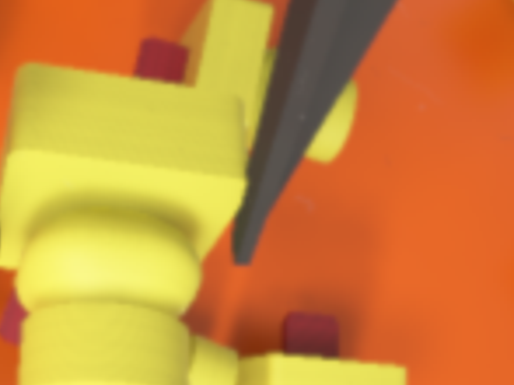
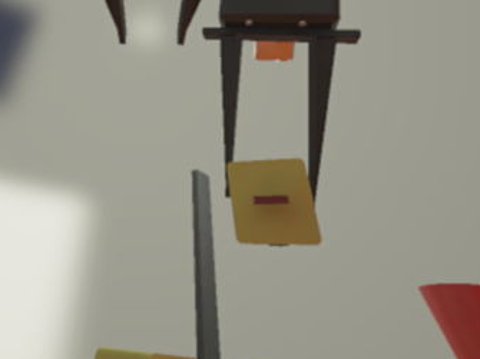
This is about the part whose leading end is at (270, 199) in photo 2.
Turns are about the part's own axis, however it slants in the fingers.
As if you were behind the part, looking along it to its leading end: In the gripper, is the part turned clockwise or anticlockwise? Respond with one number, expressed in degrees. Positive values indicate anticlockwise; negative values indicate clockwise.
-12

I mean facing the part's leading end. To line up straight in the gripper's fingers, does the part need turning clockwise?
yes
